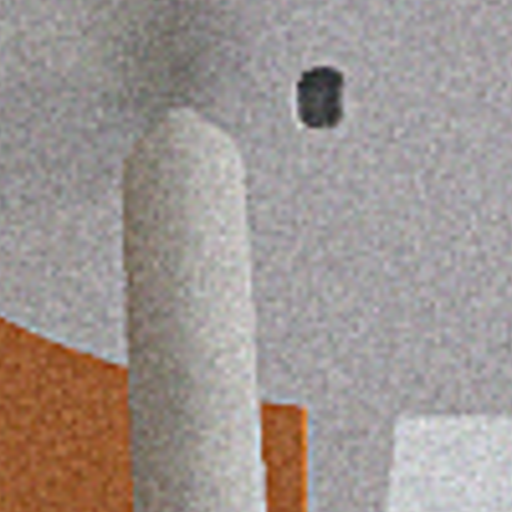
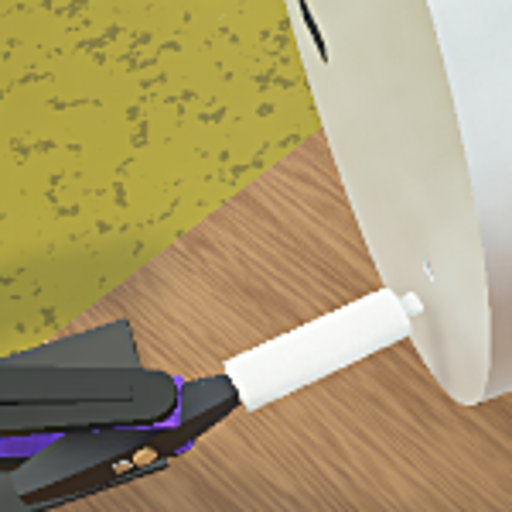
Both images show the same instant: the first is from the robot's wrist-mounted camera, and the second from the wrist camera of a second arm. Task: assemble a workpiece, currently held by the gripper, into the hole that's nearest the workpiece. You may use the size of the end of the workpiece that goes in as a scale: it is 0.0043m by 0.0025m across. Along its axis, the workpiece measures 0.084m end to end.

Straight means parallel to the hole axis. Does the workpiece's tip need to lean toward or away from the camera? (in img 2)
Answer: It needs to lean toward the camera.
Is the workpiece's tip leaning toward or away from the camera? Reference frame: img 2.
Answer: It's leaning away from the camera.
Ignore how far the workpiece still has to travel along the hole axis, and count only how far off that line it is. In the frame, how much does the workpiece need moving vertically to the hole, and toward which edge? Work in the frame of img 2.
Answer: 6 mm, toward the top edge
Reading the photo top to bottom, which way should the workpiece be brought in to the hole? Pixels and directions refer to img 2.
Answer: Toward the top
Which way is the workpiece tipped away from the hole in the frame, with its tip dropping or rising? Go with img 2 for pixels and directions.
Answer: rising
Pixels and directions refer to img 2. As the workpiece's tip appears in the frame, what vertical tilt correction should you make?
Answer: Tip tilted down
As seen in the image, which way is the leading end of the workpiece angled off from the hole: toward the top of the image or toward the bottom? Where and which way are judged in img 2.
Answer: top
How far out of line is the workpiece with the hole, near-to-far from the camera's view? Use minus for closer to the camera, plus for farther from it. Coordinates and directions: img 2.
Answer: +8 mm
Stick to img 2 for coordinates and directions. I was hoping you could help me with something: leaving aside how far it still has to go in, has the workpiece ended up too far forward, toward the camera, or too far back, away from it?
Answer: back
